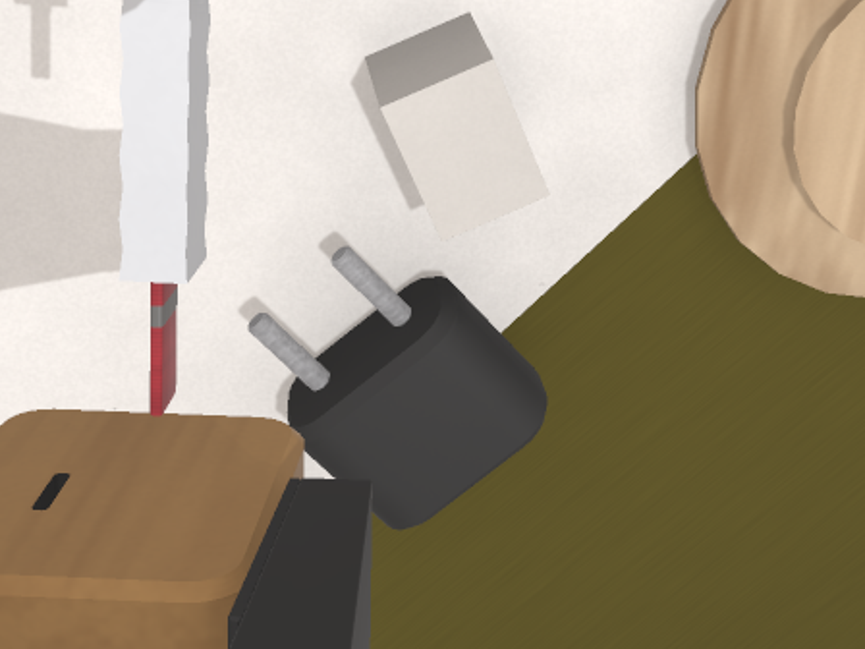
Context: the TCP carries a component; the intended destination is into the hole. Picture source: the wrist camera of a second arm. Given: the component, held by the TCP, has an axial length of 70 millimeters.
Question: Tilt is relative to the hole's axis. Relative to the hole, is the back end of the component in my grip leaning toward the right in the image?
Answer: Yes
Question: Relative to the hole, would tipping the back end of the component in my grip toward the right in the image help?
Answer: No
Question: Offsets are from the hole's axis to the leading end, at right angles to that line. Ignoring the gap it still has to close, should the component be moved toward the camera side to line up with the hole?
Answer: No
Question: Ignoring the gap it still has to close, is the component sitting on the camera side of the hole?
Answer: Yes
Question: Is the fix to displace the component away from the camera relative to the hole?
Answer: Yes
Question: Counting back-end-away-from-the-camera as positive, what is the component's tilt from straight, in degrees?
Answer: 4 degrees
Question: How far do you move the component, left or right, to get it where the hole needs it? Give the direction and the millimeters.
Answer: 9 mm left
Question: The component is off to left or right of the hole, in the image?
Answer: Right
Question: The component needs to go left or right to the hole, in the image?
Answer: Left
